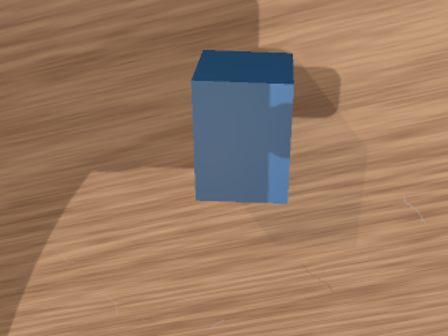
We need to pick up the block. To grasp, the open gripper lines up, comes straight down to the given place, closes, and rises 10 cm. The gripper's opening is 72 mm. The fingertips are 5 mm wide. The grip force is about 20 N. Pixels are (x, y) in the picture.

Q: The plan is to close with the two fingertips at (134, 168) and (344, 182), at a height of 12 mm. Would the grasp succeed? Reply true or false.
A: true
